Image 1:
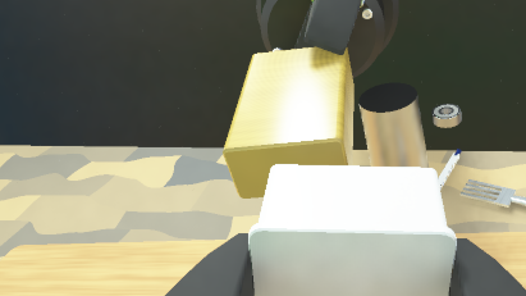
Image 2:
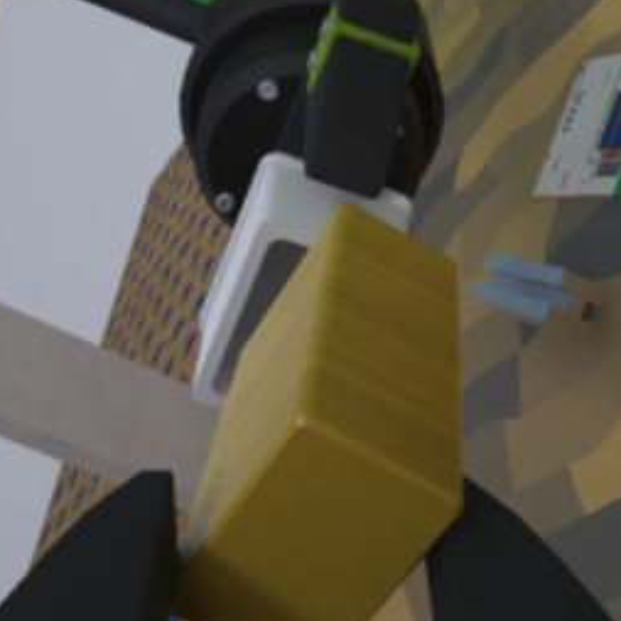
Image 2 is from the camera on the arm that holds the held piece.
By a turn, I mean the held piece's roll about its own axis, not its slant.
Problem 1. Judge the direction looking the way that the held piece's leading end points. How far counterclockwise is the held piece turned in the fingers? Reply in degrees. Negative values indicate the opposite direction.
-28.8
